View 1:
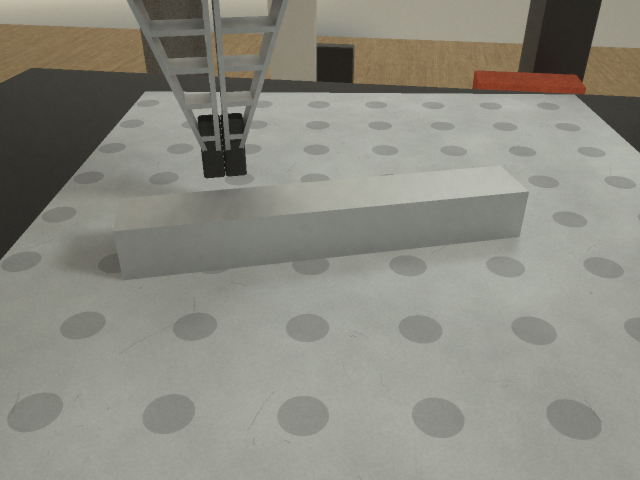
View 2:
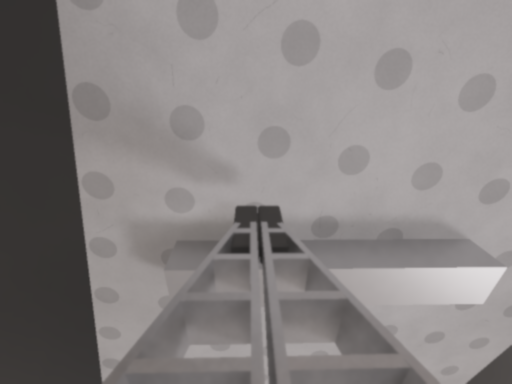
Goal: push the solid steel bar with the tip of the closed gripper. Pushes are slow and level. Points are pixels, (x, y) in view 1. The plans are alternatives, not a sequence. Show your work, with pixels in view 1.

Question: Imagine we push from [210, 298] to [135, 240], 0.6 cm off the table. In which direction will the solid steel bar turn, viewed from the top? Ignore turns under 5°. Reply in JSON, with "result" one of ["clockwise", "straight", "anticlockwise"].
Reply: Center of mass: [326, 218]
Looking along the push, its line passes 6.3 cm left of the center of mass.
Pushing on the left turns it clockwise.
Answer: {"result": "clockwise"}

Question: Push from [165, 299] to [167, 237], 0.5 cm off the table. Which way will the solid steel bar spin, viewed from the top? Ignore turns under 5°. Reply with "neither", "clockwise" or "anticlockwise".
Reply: Center of mass: [326, 218]
Looking along the push, its line passes 6.5 cm left of the center of mass.
Pushing on the left turns it clockwise.
Answer: clockwise

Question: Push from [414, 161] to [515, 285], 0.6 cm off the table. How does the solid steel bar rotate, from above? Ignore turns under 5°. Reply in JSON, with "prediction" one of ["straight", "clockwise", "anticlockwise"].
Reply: Center of mass: [326, 218]
Looking along the push, its line passes 5.9 cm left of the center of mass.
Pushing on the left turns it clockwise.
Answer: {"prediction": "clockwise"}

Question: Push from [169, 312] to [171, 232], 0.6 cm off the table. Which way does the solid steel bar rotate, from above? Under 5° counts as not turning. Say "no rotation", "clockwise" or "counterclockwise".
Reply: Center of mass: [326, 218]
Looking along the push, its line passes 6.3 cm left of the center of mass.
Pushing on the left turns it clockwise.
Answer: clockwise
